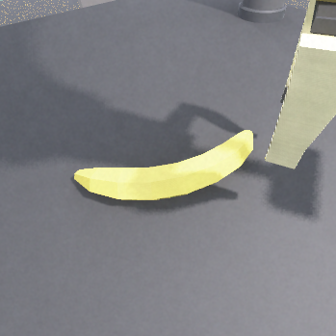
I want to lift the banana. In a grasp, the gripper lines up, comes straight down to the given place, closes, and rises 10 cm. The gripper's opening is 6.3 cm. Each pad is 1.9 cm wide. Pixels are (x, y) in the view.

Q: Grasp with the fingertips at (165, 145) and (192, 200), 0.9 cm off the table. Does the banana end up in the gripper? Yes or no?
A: Yes
